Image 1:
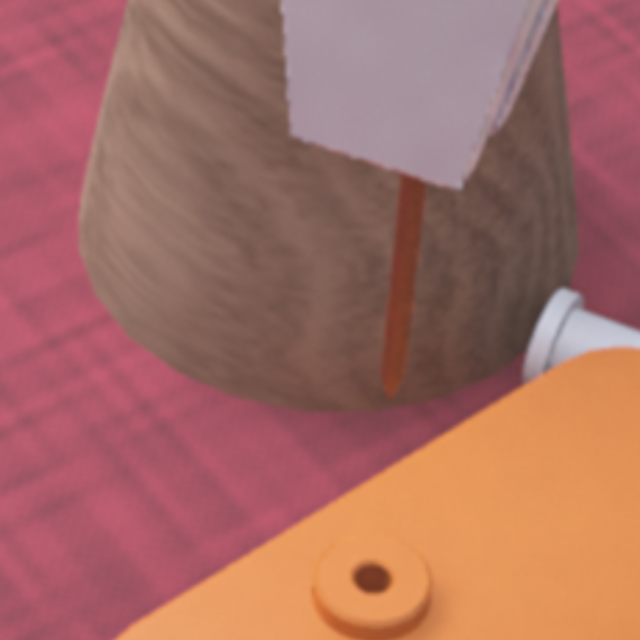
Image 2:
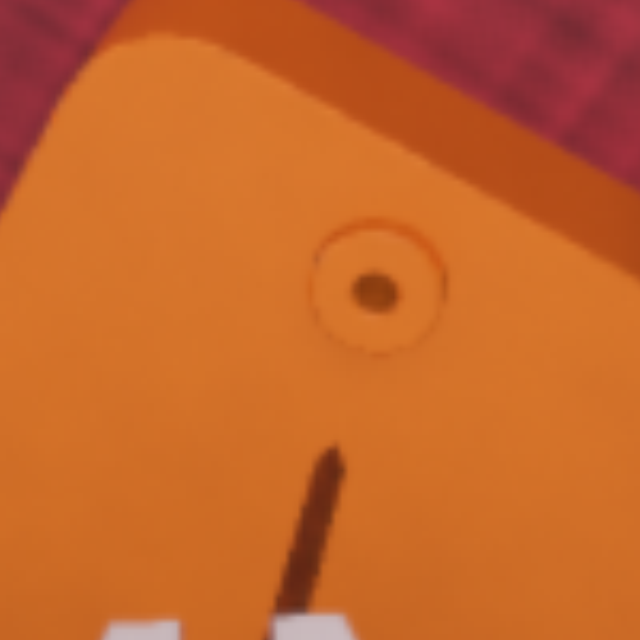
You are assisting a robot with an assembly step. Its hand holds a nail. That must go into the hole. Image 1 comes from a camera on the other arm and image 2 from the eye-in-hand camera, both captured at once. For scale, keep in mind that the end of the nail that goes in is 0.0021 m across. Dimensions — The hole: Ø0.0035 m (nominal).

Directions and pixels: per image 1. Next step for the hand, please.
It's lined up and straight, so push it straight in.
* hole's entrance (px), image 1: x=373, y=577
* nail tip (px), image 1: x=389, y=398
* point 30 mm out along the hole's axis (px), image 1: x=398, y=343
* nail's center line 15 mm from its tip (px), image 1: x=403, y=268
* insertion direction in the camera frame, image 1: [-0.03, 0.66, 0.75]
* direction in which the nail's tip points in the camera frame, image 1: [-0.03, 0.66, 0.75]
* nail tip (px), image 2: x=336, y=445
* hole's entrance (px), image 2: x=375, y=295
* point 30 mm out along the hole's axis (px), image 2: x=319, y=501
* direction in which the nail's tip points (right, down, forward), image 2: [0.12, -0.40, 0.91]
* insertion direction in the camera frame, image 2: [0.12, -0.40, 0.91]
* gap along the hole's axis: 23 mm
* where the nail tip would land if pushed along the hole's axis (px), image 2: x=377, y=292
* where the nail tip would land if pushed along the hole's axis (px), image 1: x=371, y=574

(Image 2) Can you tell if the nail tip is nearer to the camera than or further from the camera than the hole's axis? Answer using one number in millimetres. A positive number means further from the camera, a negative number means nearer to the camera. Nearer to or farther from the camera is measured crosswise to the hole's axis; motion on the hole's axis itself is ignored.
0
